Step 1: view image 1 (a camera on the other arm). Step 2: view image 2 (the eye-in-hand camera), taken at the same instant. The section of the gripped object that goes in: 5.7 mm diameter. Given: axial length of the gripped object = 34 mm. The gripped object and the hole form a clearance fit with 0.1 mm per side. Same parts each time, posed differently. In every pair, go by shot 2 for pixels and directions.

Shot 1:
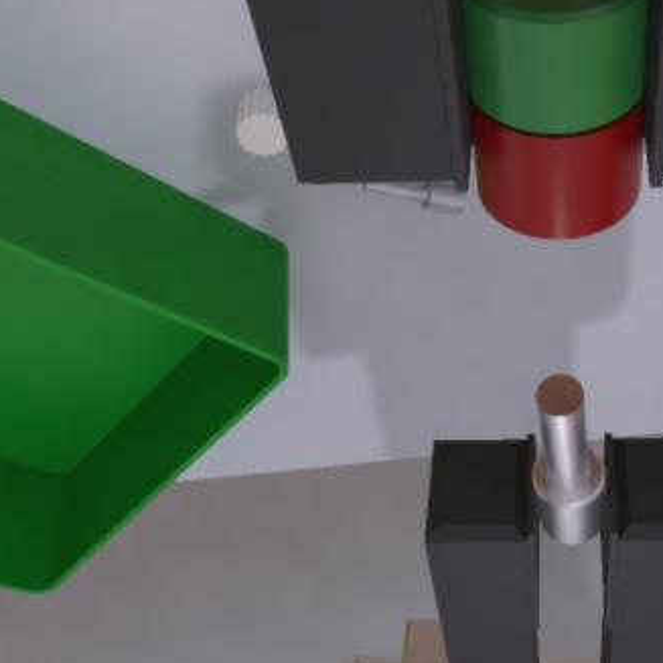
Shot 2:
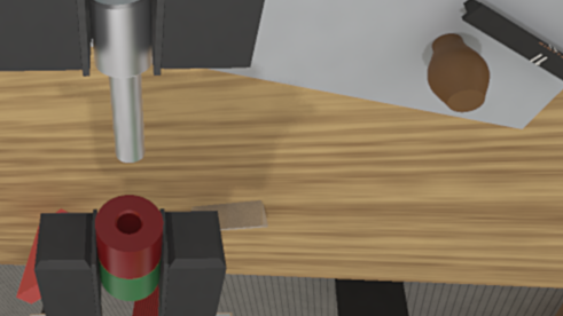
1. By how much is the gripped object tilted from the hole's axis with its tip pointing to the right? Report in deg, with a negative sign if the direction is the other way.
2
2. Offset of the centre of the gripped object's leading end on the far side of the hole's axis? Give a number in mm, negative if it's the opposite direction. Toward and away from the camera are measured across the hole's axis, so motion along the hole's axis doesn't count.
-4.4
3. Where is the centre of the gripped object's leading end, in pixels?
(130, 152)
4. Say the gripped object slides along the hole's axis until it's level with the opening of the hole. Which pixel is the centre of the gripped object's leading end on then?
(131, 238)

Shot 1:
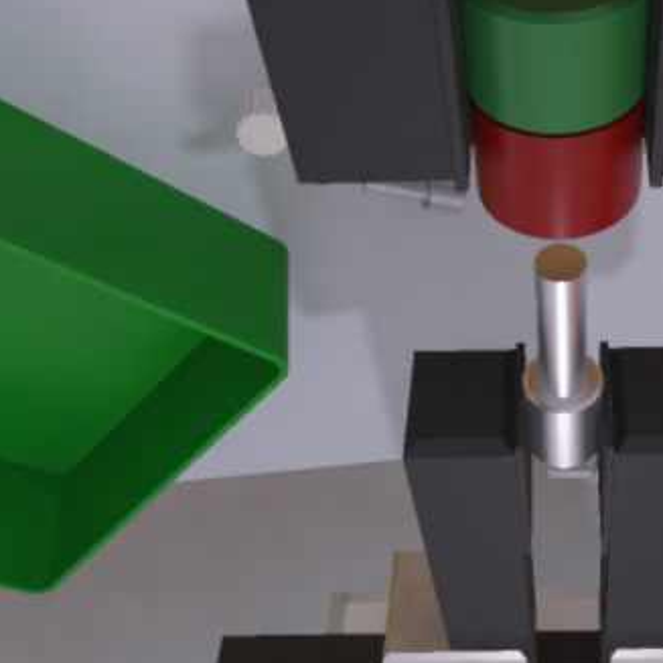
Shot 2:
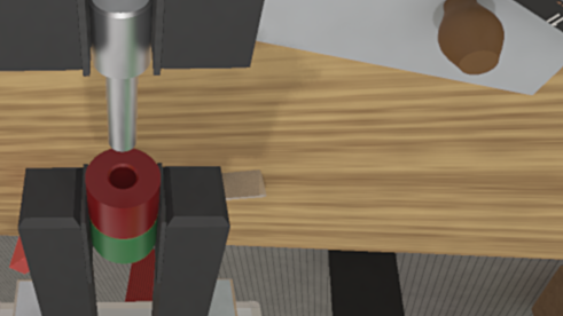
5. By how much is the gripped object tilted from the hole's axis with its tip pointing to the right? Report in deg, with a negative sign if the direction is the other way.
0
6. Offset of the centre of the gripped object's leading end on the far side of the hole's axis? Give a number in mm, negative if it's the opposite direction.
0.0
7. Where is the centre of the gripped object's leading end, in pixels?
(122, 140)
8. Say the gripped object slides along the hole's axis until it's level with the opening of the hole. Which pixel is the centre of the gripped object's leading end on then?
(122, 176)

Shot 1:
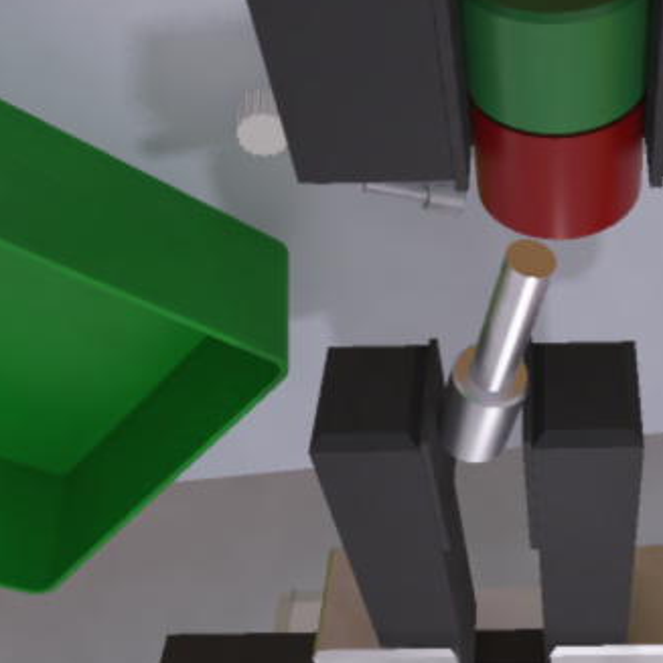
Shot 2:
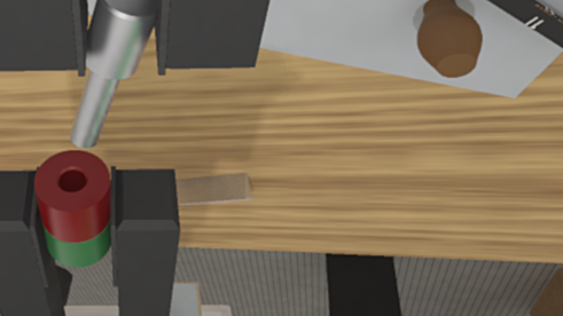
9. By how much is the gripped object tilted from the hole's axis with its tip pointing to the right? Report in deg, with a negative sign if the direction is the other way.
-15
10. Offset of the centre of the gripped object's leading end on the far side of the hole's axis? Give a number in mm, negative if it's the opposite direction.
0.7
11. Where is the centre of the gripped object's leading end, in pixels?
(84, 136)
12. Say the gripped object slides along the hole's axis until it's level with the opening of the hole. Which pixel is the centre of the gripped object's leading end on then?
(87, 174)

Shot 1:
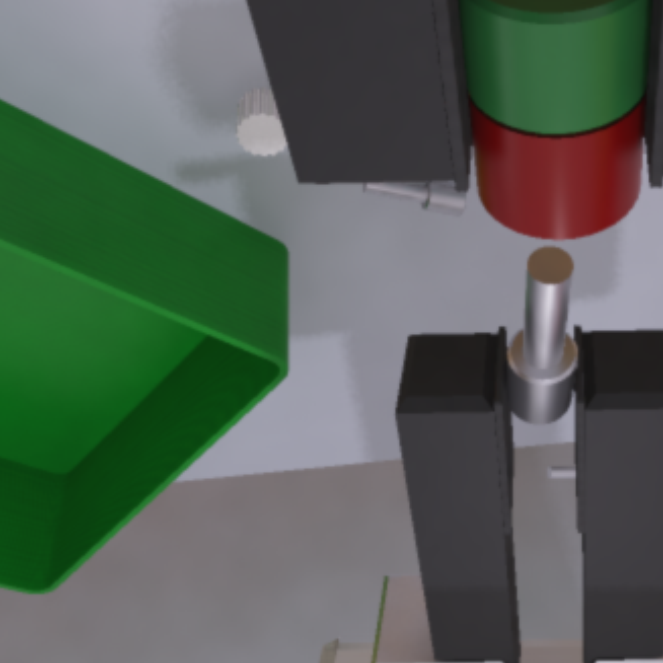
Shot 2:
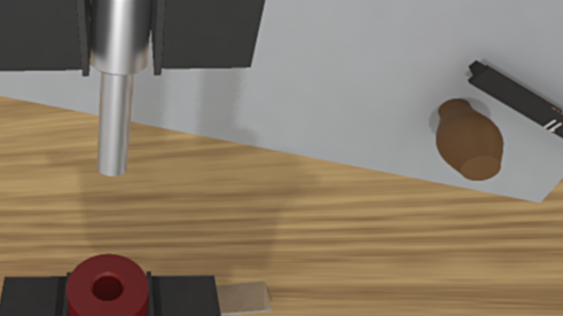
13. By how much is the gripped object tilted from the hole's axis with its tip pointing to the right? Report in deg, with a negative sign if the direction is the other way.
-4
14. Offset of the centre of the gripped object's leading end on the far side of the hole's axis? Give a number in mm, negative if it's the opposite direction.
9.3
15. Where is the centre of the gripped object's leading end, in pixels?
(111, 167)
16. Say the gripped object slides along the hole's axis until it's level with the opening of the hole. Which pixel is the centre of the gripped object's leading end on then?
(114, 248)

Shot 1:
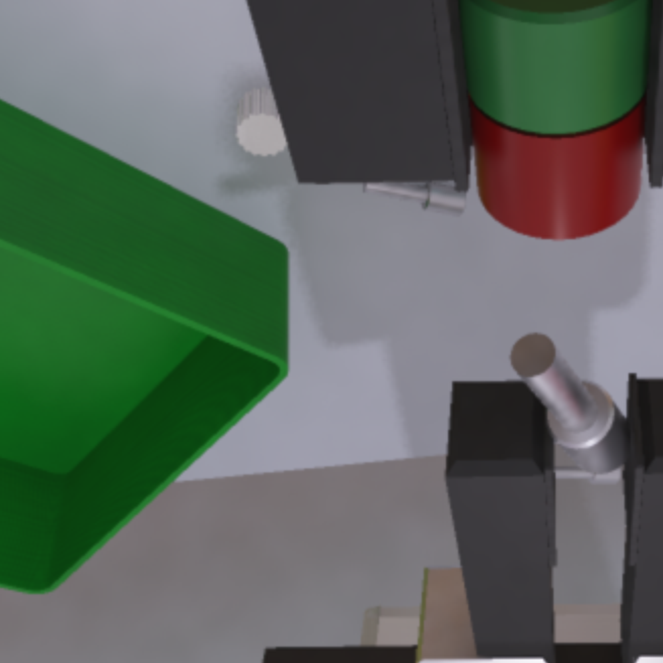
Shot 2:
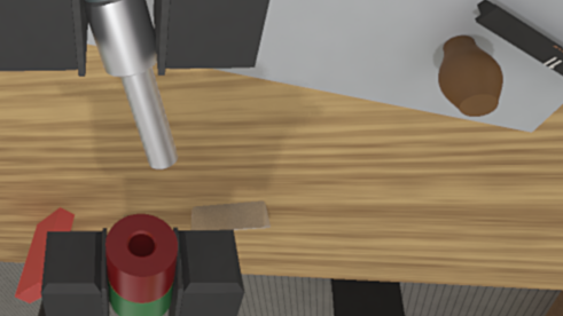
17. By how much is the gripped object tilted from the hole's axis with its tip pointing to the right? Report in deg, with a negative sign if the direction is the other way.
17
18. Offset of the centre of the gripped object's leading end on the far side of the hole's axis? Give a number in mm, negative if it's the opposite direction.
0.9
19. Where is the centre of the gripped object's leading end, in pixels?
(163, 159)
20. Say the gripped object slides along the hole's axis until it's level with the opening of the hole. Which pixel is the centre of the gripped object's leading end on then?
(157, 241)

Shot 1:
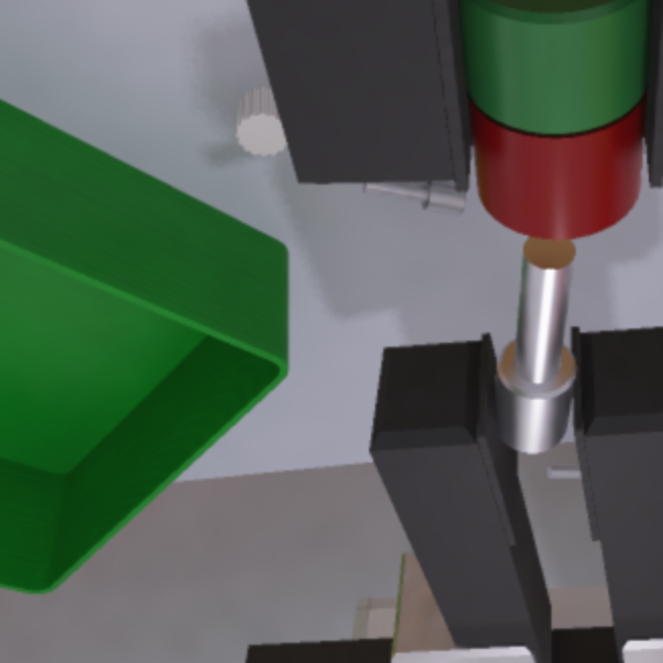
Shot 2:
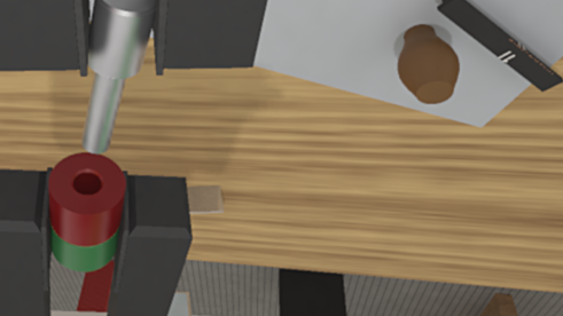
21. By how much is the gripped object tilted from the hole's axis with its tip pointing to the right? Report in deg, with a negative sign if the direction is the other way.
-5
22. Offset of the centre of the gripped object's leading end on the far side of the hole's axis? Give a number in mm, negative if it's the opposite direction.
1.2
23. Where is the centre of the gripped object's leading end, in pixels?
(95, 142)
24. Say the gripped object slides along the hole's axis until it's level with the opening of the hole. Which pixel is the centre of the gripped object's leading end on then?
(93, 177)
